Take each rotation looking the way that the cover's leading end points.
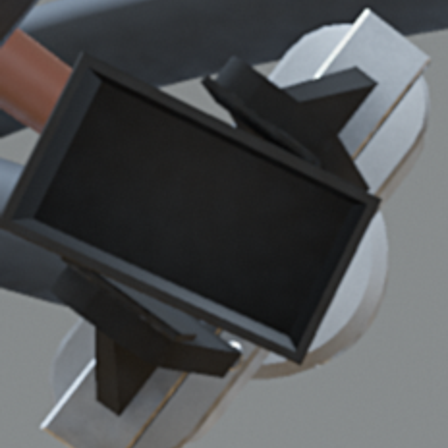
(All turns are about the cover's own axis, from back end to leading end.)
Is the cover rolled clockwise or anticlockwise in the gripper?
Clockwise

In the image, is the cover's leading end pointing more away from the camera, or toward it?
Toward

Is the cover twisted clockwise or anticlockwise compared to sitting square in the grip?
Clockwise
